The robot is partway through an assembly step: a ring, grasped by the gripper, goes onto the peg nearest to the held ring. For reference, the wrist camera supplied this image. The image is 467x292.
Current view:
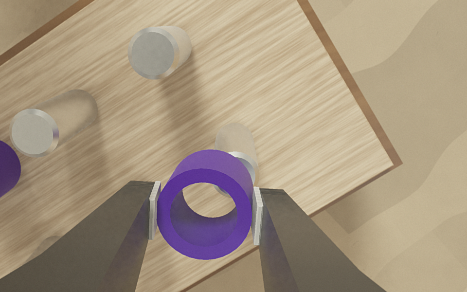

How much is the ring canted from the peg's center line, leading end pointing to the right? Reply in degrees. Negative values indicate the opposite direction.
3

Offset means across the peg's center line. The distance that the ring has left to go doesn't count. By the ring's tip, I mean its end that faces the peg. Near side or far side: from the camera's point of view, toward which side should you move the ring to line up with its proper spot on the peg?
Near side

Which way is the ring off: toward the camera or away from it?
Away from the camera, 1 mm.

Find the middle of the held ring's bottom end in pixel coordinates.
(211, 189)

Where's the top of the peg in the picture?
(235, 176)

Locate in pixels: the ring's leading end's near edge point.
(213, 149)

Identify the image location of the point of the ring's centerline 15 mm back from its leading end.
(206, 207)

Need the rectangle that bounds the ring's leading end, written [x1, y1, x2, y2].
[170, 149, 253, 228]

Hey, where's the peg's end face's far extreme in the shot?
(233, 195)

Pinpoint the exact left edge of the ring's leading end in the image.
(170, 186)

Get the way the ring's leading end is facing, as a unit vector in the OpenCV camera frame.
[0.06, -0.22, 0.97]

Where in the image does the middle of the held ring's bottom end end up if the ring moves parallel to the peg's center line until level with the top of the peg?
(213, 178)
